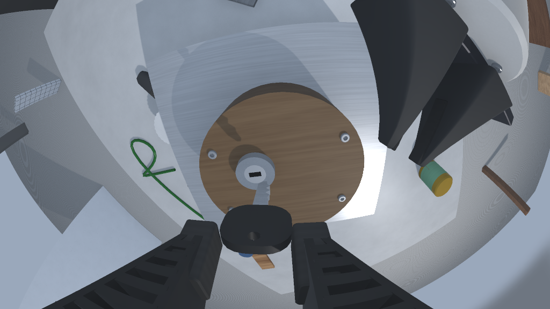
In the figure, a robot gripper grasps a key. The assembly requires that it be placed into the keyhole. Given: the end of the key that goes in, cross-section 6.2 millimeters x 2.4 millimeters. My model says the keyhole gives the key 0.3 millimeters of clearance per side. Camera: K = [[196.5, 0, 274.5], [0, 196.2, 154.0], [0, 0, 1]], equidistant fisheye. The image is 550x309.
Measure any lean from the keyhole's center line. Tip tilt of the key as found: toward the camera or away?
As found, the tip is tilted 12° away from the camera.
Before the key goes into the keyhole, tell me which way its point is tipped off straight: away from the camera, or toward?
Away
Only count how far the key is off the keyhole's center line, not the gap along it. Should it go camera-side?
No.
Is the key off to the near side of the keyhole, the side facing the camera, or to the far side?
near
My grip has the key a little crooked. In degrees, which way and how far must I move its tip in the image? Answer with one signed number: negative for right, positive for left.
3°
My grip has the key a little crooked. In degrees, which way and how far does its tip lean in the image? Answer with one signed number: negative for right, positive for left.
-3°
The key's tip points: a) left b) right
b
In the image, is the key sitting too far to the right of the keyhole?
Yes
